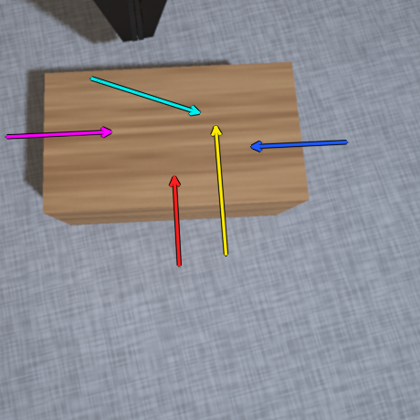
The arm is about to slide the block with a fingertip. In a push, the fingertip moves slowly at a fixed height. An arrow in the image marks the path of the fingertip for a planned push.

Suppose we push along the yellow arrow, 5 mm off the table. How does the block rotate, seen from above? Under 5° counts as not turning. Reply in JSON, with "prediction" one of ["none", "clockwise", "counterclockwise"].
{"prediction": "counterclockwise"}

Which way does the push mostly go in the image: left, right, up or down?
up
